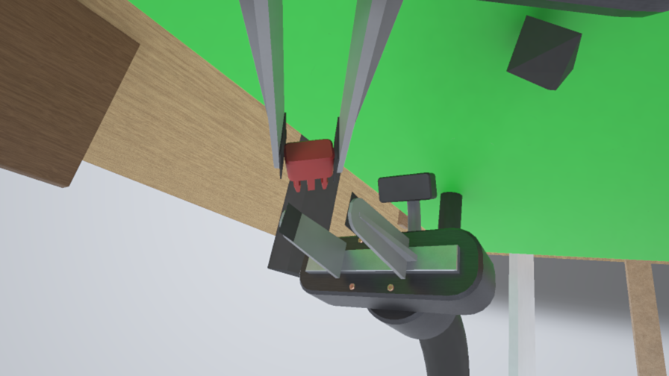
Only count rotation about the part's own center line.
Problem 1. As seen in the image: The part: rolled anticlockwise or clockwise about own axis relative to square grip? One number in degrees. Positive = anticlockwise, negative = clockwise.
+10
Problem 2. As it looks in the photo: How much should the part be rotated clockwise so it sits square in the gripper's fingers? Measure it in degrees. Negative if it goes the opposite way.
+10
